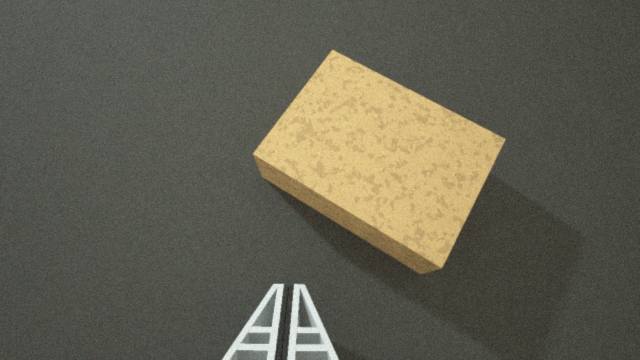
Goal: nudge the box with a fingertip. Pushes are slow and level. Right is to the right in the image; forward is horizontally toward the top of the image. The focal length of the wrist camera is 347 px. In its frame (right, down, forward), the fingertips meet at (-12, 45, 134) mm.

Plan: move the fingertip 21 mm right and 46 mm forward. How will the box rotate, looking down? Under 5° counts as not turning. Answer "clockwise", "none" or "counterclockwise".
clockwise
